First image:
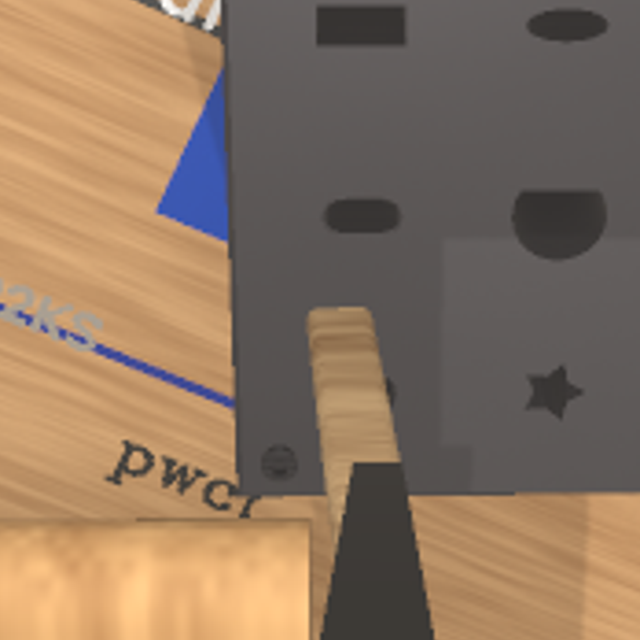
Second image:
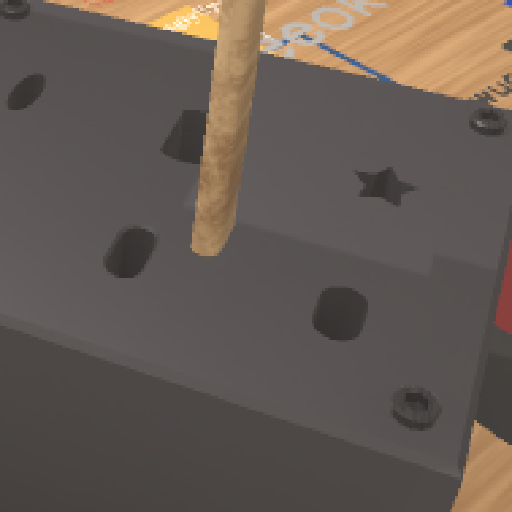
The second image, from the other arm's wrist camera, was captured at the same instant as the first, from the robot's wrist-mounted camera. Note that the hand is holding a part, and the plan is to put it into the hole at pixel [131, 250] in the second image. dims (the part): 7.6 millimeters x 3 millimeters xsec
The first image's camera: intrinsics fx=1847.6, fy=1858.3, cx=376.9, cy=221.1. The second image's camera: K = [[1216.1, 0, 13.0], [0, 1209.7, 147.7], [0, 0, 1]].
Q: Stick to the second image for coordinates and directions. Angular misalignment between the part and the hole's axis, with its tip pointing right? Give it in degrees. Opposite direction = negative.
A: 0
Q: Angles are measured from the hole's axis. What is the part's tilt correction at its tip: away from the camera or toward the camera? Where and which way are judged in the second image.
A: The tip needs 4° away from the camera.
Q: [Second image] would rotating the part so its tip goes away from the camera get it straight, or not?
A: yes
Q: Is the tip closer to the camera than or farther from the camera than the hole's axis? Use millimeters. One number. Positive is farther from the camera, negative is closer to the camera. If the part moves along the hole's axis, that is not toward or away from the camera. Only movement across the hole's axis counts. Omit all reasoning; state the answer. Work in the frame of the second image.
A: -5.0
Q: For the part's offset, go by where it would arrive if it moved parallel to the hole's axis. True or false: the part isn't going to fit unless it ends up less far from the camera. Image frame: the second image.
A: False
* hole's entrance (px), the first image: (362, 217)
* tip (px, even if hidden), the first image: (339, 318)
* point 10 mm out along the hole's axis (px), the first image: (362, 252)
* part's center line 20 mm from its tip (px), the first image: (351, 398)
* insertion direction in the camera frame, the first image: [-0.02, -0.39, 0.92]
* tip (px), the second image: (212, 238)
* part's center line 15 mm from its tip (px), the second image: (229, 115)
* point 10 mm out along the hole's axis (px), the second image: (137, 180)
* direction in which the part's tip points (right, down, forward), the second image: [-0.02, 0.83, 0.55]
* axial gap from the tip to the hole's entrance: 7.4 mm
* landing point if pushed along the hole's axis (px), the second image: (205, 290)
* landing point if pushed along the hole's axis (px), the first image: (339, 290)
